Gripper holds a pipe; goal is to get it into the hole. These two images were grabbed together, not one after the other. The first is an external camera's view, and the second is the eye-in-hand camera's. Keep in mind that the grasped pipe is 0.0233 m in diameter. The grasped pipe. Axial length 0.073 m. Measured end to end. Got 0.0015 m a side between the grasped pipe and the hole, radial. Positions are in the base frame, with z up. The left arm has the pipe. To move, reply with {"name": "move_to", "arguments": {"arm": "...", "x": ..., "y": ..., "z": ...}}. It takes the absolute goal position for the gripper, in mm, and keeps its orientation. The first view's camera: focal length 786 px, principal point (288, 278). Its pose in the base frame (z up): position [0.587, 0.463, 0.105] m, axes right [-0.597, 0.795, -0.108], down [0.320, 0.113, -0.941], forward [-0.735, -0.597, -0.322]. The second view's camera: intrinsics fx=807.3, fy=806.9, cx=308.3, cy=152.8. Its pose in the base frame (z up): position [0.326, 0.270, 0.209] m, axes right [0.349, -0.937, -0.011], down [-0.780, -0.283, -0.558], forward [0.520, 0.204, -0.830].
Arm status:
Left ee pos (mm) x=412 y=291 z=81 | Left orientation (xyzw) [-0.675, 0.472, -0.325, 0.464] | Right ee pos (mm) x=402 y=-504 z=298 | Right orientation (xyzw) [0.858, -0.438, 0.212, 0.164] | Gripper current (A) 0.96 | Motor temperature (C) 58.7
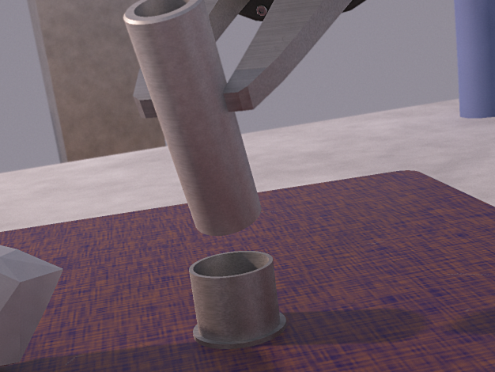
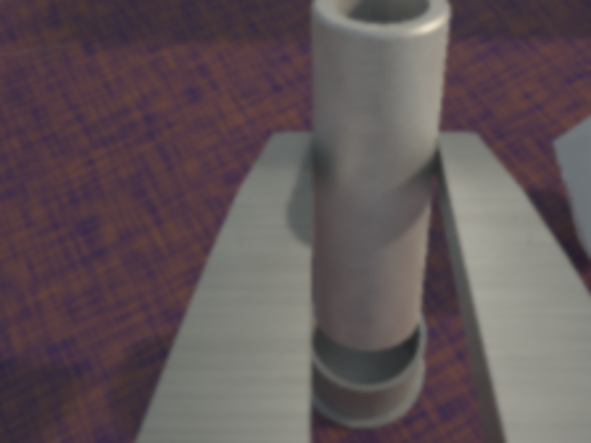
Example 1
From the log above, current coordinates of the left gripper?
x=412 y=291 z=81
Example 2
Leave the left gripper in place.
{"name": "move_to", "arguments": {"arm": "left", "x": 412, "y": 291, "z": 81}}
